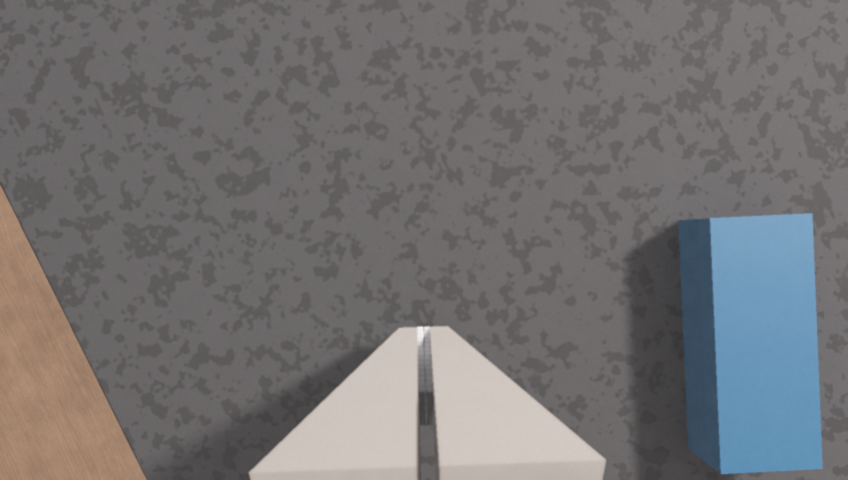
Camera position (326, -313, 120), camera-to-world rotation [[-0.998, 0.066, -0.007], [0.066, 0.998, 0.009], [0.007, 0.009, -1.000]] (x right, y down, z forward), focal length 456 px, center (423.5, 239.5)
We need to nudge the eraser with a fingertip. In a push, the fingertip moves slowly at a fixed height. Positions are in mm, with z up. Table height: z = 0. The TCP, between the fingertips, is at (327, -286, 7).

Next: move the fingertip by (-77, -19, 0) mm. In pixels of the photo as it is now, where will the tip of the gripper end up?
(726, 246)

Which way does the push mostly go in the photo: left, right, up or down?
right

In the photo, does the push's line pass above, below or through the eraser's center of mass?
Above it

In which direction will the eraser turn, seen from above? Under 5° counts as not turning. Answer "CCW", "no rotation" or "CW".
CW
